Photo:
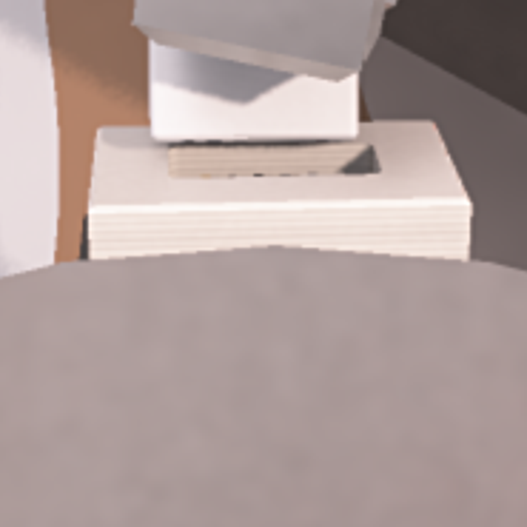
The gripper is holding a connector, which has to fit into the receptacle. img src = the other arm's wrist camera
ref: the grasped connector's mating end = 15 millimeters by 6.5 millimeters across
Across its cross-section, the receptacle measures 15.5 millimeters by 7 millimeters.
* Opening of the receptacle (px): [273, 160]
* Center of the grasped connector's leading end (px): [254, 140]
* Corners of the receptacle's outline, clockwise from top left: [168, 147], [372, 143], [382, 174], [168, 178]
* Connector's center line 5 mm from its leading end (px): [253, 71]
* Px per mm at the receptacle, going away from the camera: 4.5
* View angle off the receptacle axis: 71°
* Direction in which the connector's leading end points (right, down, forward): [0.01, 1.00, 0.10]
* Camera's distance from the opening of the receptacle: 12.7 cm
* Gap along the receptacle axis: 1.2 mm
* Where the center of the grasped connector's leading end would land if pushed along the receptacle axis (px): [254, 156]
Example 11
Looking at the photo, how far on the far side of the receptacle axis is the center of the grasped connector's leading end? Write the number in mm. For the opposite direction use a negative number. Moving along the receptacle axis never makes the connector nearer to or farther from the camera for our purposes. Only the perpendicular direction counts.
0.9
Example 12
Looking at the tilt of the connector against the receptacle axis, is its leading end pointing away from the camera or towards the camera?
Towards
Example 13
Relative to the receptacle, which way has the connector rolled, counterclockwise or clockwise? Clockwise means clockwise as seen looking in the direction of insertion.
Clockwise
